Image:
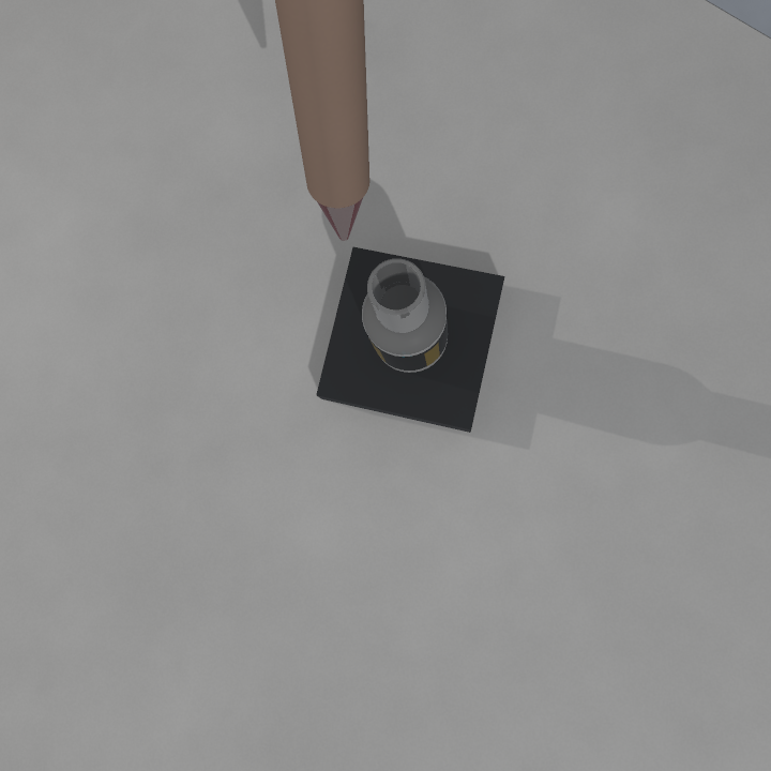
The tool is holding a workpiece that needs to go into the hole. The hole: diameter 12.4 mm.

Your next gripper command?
Swing the workpiece's rear end 9° left and 9° towards the camera, pivoting on its tip. Move the workpiece 8 mm right and 8 mm towards the camera. Then guide it straight in.
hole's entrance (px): (396,286)
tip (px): (343,236)
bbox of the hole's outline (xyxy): [372, 262, 420, 309]
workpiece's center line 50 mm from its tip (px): (326,70)
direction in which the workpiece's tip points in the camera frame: [0.00, 0.34, 0.94]
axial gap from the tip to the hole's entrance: 22 mm
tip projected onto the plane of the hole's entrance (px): (357,266)
